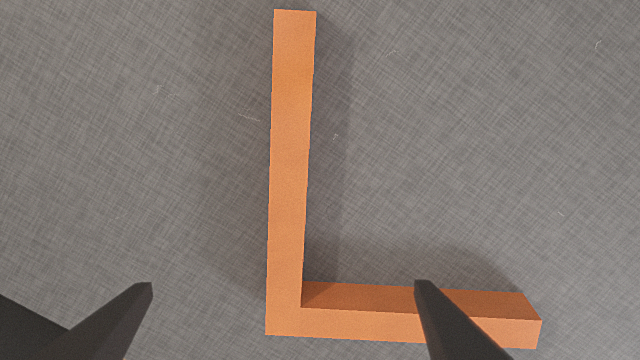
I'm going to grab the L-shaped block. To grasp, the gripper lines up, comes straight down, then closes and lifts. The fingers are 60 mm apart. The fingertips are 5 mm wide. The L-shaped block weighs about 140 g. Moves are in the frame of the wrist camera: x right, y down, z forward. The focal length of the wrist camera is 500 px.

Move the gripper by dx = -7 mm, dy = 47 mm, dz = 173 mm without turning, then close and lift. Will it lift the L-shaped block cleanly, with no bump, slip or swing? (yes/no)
no

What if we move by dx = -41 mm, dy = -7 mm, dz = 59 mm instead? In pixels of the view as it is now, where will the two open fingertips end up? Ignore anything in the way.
(91, 230) and (263, 228)

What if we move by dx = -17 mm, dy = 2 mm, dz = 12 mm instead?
(102, 287) and (338, 285)
